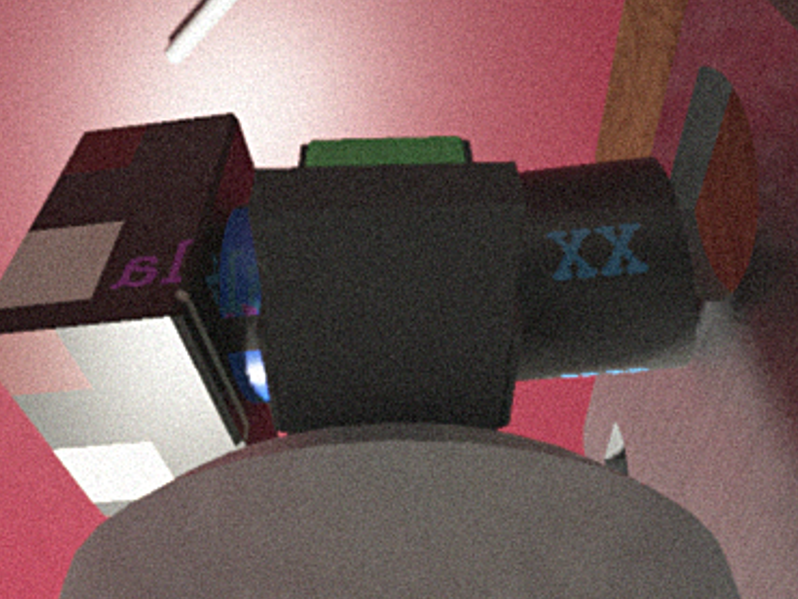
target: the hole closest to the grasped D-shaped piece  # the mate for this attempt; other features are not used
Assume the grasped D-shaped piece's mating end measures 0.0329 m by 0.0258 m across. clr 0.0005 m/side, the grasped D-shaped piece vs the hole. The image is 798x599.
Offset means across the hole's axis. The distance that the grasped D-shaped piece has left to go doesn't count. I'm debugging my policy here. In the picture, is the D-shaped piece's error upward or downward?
Downward
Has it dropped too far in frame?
Yes
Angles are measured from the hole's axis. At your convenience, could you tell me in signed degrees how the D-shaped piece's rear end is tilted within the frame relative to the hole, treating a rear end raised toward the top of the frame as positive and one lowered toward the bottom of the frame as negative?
-5°
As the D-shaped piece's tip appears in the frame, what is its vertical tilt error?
Tip tilted up
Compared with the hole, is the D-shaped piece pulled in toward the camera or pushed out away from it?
Pushed out
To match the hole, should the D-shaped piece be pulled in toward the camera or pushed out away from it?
Pulled in
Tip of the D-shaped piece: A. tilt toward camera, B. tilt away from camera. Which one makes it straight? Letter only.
B
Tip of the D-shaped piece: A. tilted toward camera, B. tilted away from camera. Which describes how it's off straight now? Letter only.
A
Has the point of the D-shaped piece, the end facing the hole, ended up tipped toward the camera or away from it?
Toward the camera
